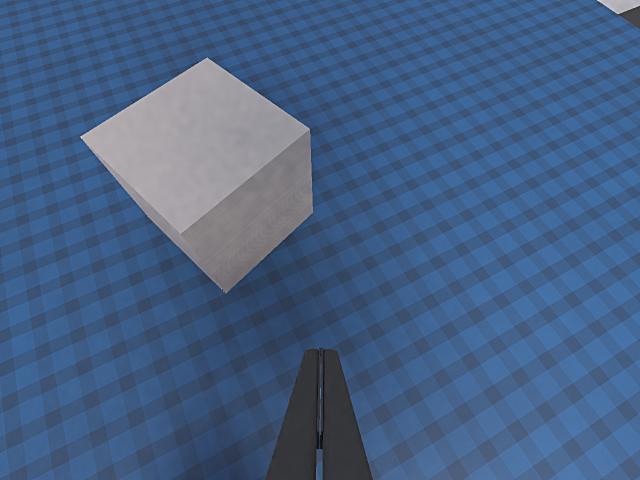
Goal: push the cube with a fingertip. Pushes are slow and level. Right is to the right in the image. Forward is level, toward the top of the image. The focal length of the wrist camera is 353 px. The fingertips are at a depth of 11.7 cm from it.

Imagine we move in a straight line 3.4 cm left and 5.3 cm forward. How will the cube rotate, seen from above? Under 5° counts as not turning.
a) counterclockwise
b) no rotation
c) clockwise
b

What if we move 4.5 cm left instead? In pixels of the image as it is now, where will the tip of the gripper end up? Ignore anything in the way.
(186, 355)

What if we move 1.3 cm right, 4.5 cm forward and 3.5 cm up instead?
(364, 181)

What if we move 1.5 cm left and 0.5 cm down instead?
(279, 357)

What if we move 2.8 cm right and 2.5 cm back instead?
(412, 442)

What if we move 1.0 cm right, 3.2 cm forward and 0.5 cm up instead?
(348, 261)

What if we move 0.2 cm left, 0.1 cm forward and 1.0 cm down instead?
(314, 357)
